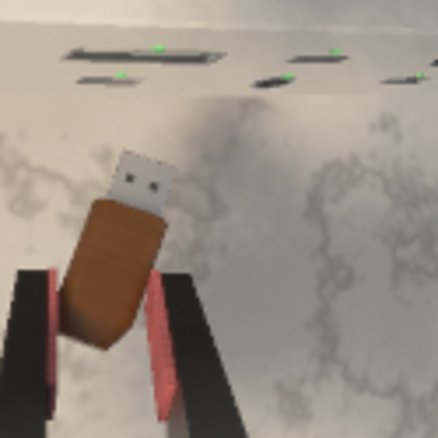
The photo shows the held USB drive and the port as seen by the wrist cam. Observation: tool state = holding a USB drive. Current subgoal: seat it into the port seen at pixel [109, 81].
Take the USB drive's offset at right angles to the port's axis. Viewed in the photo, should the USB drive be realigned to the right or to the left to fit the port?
Left
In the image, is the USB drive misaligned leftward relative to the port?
No
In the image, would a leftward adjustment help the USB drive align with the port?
Yes
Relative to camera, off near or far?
Far
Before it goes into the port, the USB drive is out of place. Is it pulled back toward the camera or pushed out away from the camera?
Pushed out
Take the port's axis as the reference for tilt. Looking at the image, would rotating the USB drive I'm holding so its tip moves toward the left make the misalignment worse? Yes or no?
No
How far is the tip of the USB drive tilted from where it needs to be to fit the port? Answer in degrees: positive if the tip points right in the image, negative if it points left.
+22°
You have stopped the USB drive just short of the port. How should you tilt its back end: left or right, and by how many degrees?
Right, 22°
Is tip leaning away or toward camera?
away
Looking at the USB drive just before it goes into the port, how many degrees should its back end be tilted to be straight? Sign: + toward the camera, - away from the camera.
-11°
